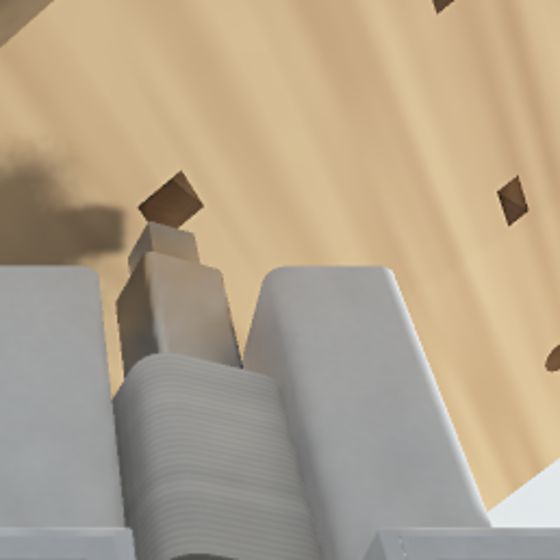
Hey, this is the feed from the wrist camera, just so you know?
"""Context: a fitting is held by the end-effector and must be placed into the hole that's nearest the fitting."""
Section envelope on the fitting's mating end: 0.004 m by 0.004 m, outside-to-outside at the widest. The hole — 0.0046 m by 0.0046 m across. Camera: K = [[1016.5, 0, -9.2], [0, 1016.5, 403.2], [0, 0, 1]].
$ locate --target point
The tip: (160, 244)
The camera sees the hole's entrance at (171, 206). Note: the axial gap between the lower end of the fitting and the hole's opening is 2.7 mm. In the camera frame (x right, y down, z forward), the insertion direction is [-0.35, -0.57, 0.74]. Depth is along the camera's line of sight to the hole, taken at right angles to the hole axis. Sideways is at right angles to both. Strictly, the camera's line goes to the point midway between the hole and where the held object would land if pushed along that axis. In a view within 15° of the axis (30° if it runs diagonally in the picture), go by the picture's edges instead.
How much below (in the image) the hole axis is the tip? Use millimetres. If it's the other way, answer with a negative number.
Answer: +2.8
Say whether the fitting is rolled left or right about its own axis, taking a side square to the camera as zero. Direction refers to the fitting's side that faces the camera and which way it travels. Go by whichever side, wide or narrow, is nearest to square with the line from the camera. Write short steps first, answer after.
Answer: Across its tip, its midline runs from (137, 238) to (182, 250)
Square to the camera, that would run from (135, 249) to (185, 239)
So it's rolled about 33° right
So: right
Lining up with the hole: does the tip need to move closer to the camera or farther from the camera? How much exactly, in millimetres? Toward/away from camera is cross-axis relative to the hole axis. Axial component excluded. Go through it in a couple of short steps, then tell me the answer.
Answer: Tip at (160, 244), hole at (171, 206)
Gap along the axis ≈ 2.7 mm
Pushed straight in, it lands at (145, 229)
Its miss has a component of 3.6 px closer to the camera
Scale that way ≈ 9.2 px/mm
Offset = 3.6 / 9.2 = 0.4 mm
So: 0.4 mm farther
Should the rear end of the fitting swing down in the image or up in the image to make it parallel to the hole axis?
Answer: up
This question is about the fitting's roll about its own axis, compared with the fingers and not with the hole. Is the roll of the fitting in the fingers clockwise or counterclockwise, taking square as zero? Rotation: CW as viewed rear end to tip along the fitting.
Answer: clockwise
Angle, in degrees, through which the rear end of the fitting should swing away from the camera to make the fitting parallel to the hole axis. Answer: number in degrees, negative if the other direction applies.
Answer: +7
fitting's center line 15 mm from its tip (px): (183, 379)
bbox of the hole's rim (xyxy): [137, 169, 204, 242]
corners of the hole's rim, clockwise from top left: (137, 207), (181, 169), (204, 206), (161, 242)
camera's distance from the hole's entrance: 8.7 cm
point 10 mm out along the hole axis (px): (234, 263)
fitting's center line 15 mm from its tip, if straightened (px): (260, 341)
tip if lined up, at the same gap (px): (187, 221)
